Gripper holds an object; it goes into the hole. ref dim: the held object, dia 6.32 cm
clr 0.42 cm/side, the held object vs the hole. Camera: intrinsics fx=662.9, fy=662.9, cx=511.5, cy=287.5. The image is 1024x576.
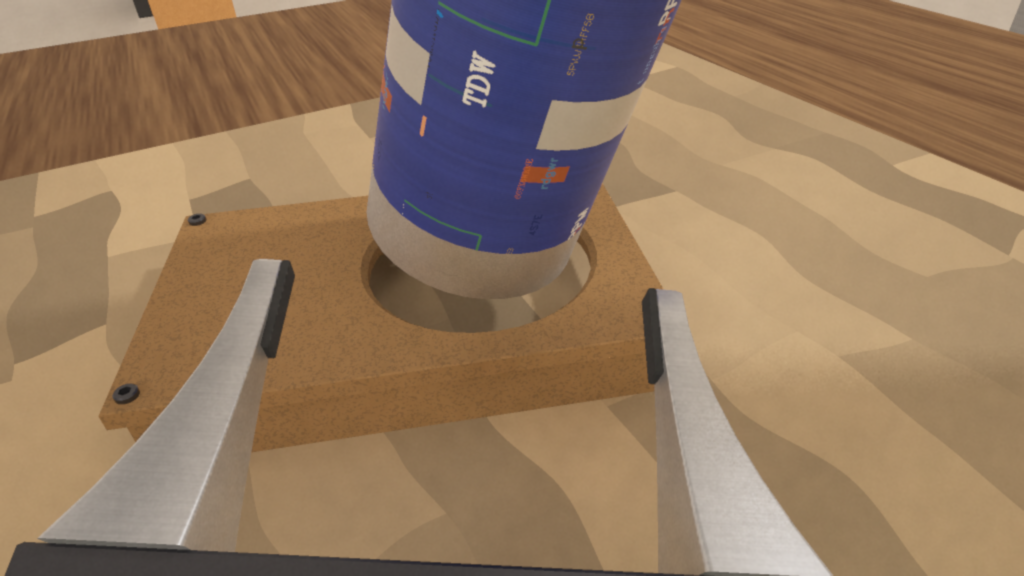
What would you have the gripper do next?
Swing the object's top 15 degrees left and 10 degrees farther from the camera, pivoting on its leading end. Then slide it straight in.
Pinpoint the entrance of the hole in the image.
(479, 255)
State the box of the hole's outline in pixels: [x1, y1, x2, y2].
[367, 199, 590, 327]
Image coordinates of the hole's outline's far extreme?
(474, 199)
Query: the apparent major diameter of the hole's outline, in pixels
224 px
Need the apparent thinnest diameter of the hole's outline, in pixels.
128 px
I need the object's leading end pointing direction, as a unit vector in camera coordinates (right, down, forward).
[-0.24, 0.67, 0.70]
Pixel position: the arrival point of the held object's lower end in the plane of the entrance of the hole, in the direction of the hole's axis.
(473, 259)
